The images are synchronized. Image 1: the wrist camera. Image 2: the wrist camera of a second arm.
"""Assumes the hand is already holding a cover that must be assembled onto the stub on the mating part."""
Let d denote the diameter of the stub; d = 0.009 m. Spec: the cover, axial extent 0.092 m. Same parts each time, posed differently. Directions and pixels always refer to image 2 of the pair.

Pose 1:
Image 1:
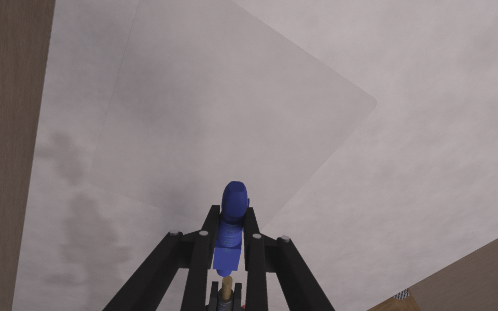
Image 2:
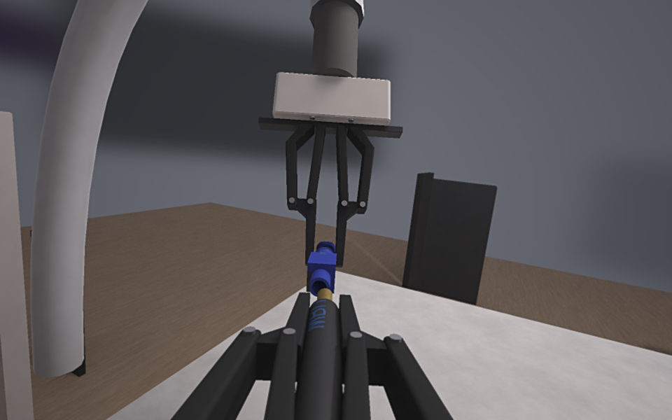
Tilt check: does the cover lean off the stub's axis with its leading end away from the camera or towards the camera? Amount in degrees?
away, 2 degrees

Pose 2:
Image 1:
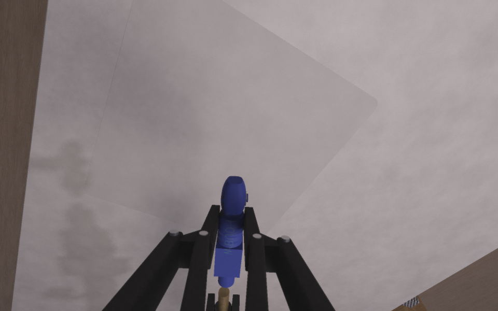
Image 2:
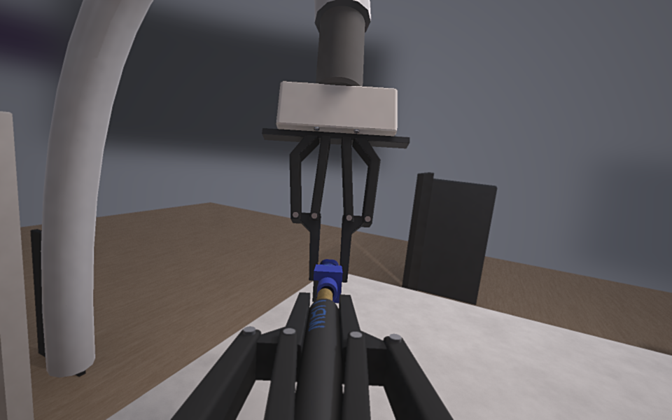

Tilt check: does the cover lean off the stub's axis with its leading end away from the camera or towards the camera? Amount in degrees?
towards, 7 degrees

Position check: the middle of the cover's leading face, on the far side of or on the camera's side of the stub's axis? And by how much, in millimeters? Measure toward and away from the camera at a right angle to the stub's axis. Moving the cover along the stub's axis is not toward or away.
far side, 2.4 mm
